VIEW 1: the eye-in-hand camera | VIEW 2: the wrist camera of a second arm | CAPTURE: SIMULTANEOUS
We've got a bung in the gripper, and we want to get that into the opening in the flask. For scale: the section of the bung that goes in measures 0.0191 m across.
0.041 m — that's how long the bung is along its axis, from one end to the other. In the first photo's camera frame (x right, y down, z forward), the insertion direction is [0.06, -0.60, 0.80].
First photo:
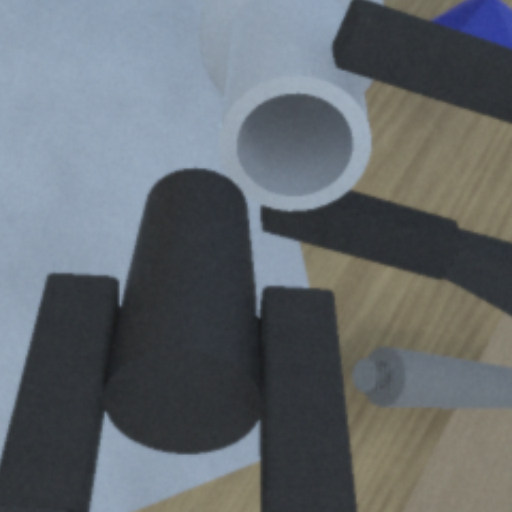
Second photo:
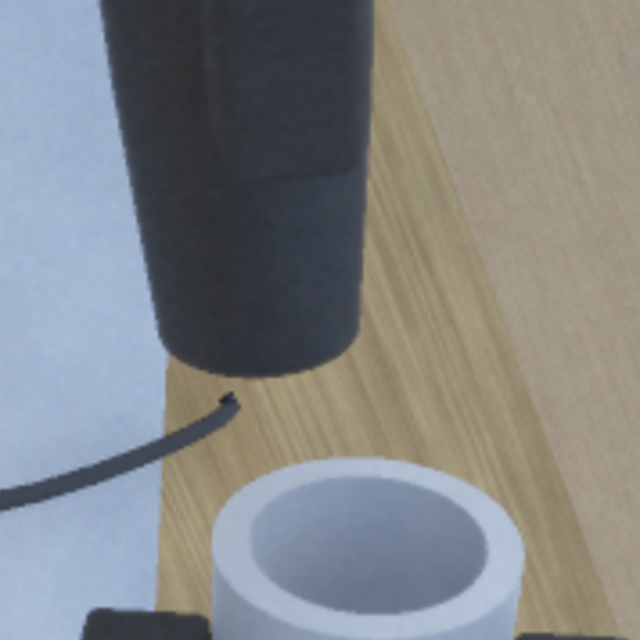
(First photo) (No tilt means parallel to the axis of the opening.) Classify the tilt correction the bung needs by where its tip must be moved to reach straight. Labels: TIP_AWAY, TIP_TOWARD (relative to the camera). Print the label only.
TIP_AWAY
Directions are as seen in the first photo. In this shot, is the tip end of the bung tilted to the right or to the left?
It's tilted to the left.
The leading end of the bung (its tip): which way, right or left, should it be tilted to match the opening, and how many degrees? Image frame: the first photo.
Right, 2°
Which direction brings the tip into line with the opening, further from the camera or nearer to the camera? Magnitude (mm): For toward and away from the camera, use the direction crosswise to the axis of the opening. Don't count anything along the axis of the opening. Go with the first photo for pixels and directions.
Nearer, 6 mm
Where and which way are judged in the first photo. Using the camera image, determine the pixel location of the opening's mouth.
(294, 146)
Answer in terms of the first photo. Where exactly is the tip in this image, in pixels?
(196, 210)
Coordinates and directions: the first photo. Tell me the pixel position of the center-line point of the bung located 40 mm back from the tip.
(183, 400)
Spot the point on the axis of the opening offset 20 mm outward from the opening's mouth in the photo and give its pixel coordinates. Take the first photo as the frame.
(295, 211)
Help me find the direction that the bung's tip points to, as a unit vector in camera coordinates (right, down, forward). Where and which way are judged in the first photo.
[0.03, -0.66, 0.75]
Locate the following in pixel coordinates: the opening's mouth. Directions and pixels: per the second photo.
(369, 541)
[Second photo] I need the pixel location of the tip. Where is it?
(259, 324)
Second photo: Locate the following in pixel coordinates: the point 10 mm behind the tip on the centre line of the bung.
(251, 211)
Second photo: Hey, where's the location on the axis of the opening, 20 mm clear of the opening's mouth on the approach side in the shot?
(384, 316)
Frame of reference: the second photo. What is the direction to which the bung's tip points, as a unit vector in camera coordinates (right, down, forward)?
[-0.03, 0.74, 0.67]
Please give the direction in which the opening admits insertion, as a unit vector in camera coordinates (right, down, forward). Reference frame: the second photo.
[-0.09, 0.78, 0.62]
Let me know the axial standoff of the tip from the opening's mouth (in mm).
12 mm
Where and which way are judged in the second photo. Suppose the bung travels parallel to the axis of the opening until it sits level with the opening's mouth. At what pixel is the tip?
(258, 447)
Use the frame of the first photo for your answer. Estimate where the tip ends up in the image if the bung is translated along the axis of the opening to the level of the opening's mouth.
(201, 173)
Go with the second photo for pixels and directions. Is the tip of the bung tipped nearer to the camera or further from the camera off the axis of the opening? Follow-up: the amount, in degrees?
Further, 3°
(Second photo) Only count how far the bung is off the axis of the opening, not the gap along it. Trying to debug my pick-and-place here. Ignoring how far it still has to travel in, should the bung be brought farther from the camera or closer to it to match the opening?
Closer
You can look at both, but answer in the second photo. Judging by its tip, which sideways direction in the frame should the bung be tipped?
Left
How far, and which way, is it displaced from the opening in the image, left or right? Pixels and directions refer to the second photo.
10 mm left
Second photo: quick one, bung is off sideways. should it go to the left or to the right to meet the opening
to the right
